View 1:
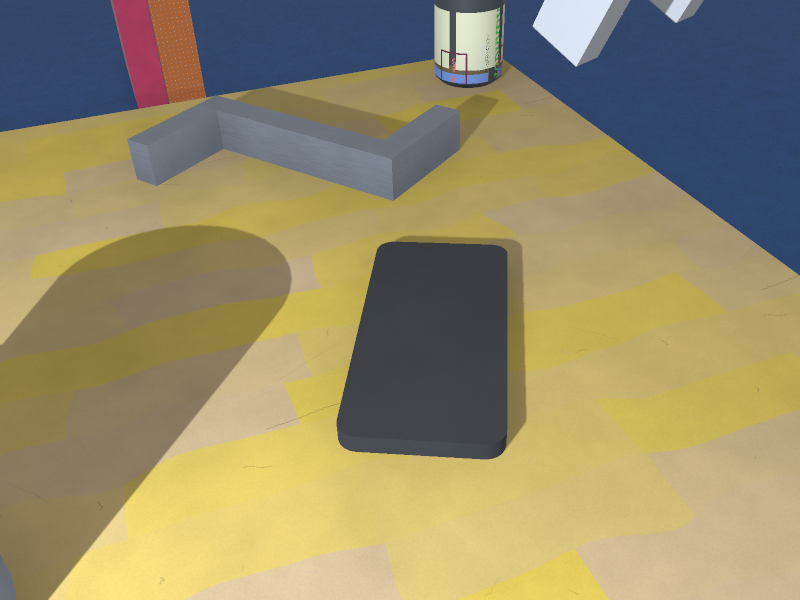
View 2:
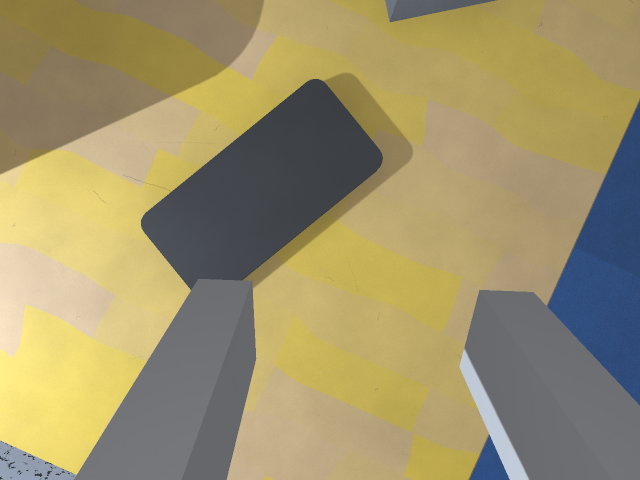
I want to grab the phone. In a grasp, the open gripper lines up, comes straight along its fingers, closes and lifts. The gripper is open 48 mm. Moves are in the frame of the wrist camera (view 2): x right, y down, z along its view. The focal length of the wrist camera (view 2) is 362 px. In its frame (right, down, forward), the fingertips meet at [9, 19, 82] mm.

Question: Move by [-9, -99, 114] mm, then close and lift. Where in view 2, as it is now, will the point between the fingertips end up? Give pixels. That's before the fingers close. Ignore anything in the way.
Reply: [320, 90]

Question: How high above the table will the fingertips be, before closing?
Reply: 35 mm

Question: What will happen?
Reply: The fingers miss it, and close on air.

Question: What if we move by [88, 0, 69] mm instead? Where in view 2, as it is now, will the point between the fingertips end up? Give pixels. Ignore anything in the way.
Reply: [554, 285]

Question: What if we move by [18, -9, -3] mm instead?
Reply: [443, 283]
